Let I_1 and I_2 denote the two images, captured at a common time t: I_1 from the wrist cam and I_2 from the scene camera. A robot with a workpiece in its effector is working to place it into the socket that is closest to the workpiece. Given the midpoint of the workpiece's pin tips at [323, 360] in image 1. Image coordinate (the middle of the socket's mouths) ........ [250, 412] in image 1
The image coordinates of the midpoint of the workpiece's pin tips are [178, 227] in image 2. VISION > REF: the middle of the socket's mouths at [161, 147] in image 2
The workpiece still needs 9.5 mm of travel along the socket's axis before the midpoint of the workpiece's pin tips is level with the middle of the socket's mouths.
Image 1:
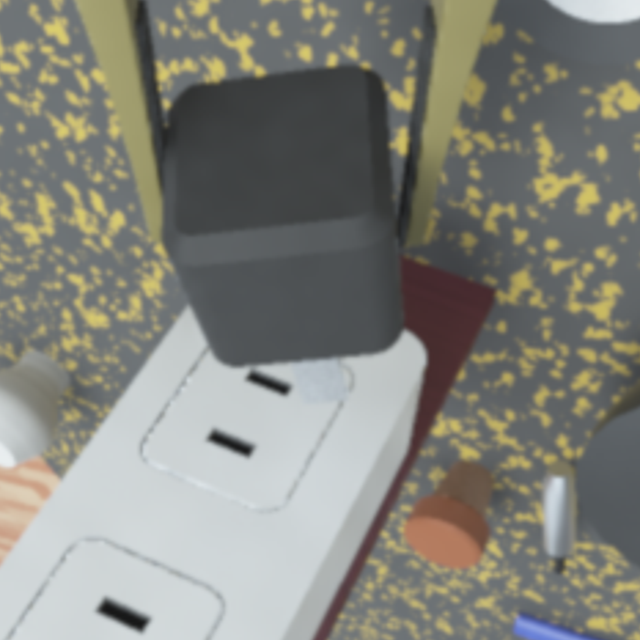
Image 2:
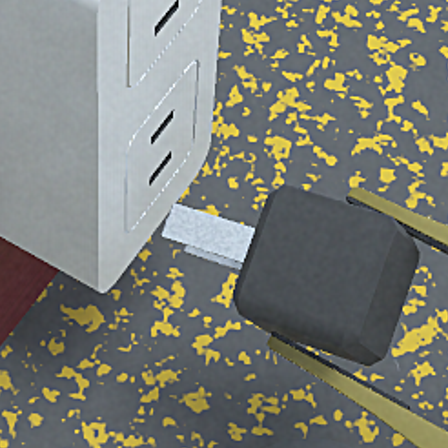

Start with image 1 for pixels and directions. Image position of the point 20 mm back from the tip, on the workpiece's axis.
[303, 275]
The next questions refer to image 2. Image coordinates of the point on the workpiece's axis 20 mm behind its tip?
[279, 260]
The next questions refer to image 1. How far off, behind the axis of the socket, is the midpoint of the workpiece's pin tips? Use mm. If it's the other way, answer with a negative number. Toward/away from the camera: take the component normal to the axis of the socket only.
+2.2
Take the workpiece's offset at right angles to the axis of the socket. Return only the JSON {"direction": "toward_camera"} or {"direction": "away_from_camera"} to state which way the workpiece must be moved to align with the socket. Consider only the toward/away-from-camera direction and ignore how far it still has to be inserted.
{"direction": "toward_camera"}
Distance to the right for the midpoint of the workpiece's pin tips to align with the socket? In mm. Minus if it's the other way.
-11.1
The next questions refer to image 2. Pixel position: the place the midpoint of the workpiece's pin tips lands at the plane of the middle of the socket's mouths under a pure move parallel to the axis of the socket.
[134, 203]
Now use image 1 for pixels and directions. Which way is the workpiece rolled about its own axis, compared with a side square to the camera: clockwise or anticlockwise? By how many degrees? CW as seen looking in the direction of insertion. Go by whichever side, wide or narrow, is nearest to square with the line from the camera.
10° clockwise
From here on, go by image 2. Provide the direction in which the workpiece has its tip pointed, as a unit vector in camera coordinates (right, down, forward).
[-0.87, -0.26, 0.43]
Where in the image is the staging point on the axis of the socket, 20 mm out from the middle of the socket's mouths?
[256, 198]
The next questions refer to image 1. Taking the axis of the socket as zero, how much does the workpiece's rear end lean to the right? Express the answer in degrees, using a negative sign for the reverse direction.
-9
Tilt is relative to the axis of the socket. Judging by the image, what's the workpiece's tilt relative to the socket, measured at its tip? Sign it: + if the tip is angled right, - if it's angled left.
9°
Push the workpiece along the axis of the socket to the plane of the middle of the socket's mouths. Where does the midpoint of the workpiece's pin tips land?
[322, 400]
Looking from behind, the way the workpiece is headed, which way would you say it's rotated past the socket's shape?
Counterclockwise.
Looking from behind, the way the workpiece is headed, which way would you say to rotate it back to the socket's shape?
Clockwise.
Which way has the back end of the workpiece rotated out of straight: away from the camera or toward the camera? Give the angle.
Toward the camera, 7°
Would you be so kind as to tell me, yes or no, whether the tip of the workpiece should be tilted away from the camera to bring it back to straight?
No
